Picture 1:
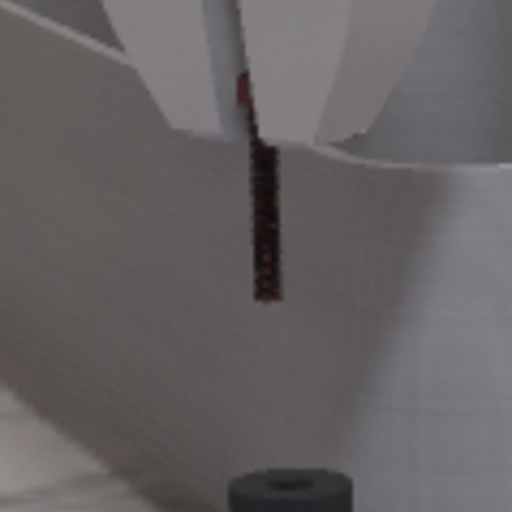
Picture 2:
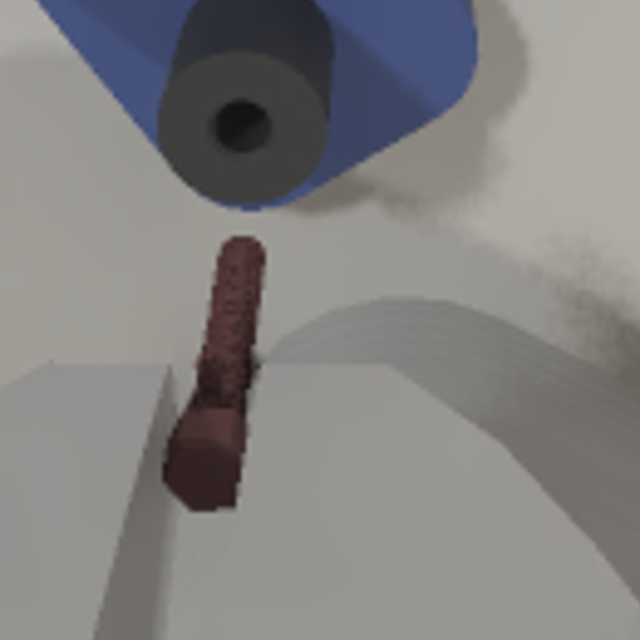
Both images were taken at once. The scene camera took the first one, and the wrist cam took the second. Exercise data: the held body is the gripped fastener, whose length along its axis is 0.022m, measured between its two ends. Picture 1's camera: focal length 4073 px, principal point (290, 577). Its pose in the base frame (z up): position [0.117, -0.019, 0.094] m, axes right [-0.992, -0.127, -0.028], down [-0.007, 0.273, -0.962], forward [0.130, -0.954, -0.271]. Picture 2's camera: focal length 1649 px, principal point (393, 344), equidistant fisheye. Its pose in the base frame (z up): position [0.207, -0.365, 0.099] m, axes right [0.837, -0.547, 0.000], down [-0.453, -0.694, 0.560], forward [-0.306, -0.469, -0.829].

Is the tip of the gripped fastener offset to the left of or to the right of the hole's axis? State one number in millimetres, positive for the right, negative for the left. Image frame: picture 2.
1.4
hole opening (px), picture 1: (290, 483)
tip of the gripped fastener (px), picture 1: (268, 299)
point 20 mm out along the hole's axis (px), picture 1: (284, 283)
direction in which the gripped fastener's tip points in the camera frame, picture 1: [0.03, 0.96, 0.27]
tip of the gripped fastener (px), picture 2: (242, 254)
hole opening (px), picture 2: (241, 130)
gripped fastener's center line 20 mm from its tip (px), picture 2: (213, 455)
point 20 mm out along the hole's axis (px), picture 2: (215, 277)
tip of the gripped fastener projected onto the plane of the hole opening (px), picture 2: (263, 121)
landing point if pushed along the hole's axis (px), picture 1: (274, 482)
